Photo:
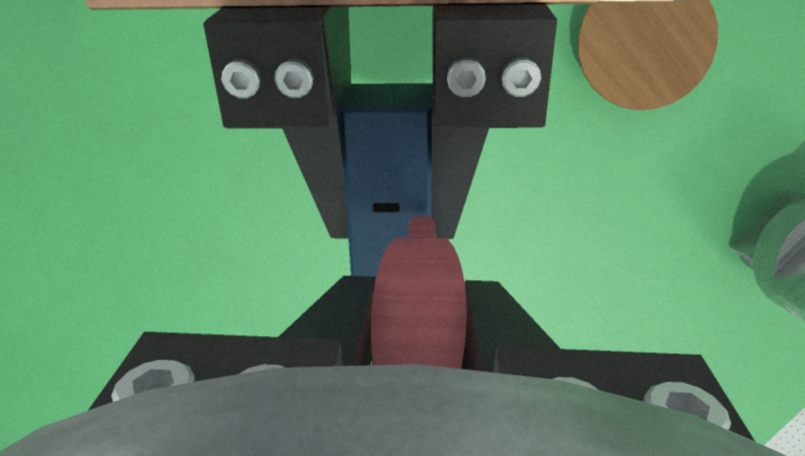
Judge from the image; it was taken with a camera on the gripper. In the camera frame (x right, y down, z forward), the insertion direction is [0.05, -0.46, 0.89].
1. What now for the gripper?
Swing the gripped insert's tail end 2 degrees toward the camera, pivoting on its leading end. Shift the gripped insert 7 mm left. Then slide it straight in.

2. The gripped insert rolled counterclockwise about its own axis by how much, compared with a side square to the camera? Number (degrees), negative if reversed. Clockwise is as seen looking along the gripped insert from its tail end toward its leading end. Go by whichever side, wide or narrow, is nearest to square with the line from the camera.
1

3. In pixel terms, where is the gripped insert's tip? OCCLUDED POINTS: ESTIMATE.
(422, 216)

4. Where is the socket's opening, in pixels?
(386, 207)

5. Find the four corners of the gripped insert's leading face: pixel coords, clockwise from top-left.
(417, 214), (427, 215), (427, 218), (417, 217)

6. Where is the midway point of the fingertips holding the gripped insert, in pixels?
(419, 298)

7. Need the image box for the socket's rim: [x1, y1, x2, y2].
[372, 203, 399, 212]

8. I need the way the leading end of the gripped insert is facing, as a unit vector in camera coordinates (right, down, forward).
[0.04, -0.49, 0.87]

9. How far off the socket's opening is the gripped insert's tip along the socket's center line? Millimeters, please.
1 mm

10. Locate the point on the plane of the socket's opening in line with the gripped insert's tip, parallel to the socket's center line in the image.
(422, 213)

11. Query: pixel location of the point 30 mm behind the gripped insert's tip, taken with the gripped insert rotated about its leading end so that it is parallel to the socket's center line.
(419, 314)

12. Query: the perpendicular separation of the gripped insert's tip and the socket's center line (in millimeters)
7 mm
